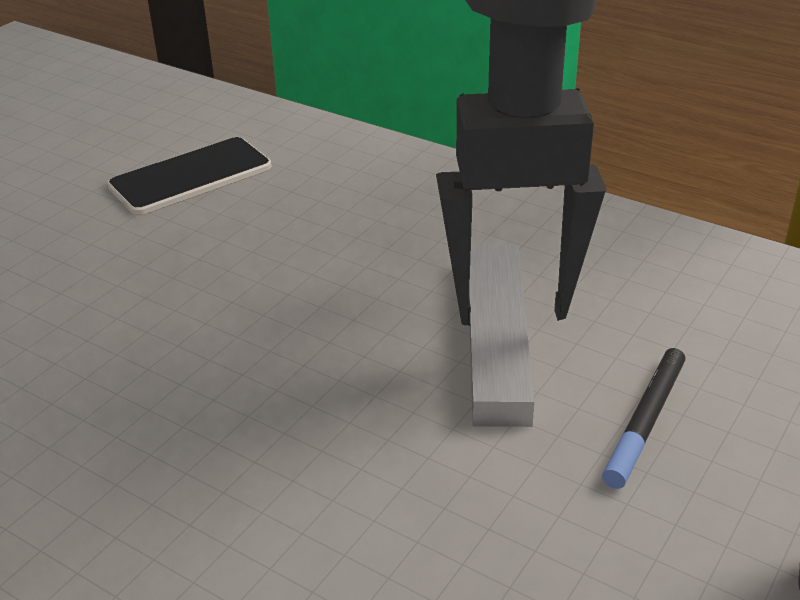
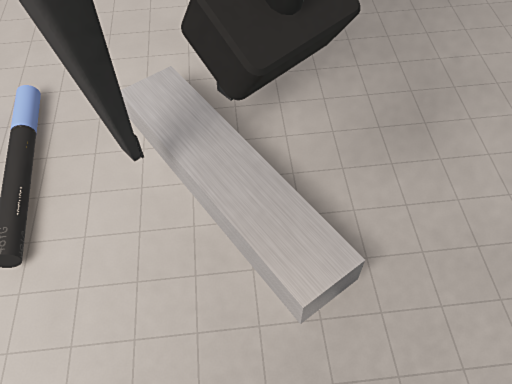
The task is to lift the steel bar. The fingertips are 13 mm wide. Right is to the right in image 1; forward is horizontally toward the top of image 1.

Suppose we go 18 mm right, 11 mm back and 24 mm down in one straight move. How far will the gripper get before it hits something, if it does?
About 26 mm
